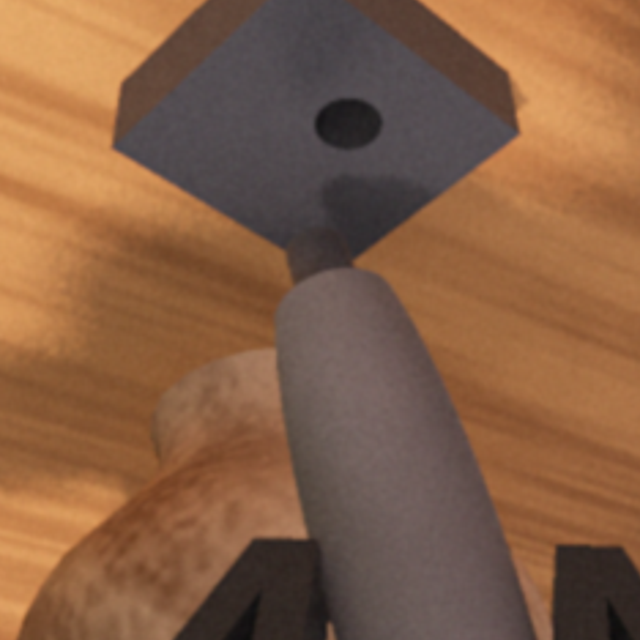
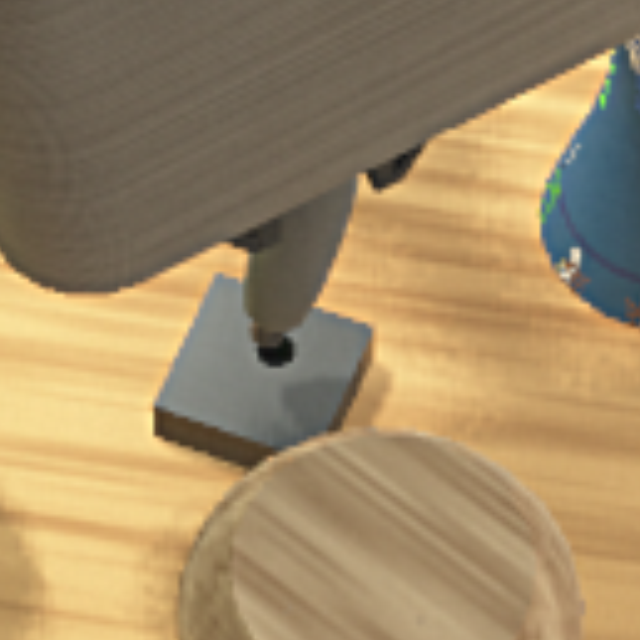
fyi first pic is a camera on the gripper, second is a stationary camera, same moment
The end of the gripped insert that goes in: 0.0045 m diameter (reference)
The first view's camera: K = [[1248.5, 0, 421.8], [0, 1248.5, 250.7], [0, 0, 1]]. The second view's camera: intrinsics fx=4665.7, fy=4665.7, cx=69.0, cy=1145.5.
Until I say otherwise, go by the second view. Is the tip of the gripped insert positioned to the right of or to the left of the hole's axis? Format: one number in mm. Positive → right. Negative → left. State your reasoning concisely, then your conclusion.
Tip at x=266, y=334, hole at x=276, y=350
Gap along the axis ≈ 9.8 mm
Pushed straight in, it lands at x=265, y=375
Its miss has a component of 10.2 px left
Scale that way ≈ 7.78 px/mm
Offset = 10.2 / 7.78 = 1.3 mm
Answer: -1.3
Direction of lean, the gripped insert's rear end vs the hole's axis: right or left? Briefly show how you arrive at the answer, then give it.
Tip at x=266, y=334
20 mm back along its center line: x=297, y=236
If it were straight, that would be at x=268, y=246
The difference has a component of 29.1 px right
At about 8.16 px/mm, that's 29.1 / 8.16 = 3.6 mm
Its rear end leans asin(3.6 / 20) = 10° that way, so its tip points left
Answer: Right
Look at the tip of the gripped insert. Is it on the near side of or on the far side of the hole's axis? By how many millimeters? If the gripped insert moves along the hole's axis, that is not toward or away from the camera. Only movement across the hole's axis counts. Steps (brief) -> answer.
The second view: tip at x=266, y=334, hole at x=276, y=350
The first view: tip at x=315, y=248, hole at x=348, y=124
Let g be the gap along the axis, d the offset away from the second view's camera, and s the offset to the right in the second view
s ≈ -1.3 mm
In the second view it looks 1.9 mm out along the axis: 0.53 g + 0.85 d = 1.9
In the first view it looks 8.7 mm out along the axis: 0.65 g - 0.69 d + 0.31 s = 8.7
Solving: g = 9.9 mm, d = -3.9 mm
Answer: Near side, 3.9 mm
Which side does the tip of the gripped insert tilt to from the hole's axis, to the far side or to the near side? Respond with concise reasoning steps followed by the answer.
Tip at x=266, y=334
20 mm back along its center line: x=297, y=236
If it were straight, that would be at x=268, y=246
The difference has a component of 12.3 px to the far side
At about 6.95 px/mm, that's 12.3 / 6.95 = 1.8 mm
Its rear end leans asin(1.8 / 20) = 5° that way, so its tip points to the near side
Answer: Near side
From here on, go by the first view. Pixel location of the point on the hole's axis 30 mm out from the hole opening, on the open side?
x=366, y=461
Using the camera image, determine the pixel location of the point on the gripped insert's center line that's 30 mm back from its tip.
x=433, y=626
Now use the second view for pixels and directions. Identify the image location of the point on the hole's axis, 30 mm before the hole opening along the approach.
x=279, y=219
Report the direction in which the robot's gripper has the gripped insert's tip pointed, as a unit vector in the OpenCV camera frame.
[-0.15, 0.45, 0.88]
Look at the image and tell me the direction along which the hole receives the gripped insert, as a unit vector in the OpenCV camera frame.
[0.03, 0.38, 0.93]
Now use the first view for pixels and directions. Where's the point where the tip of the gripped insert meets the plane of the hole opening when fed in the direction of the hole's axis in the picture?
x=313, y=155
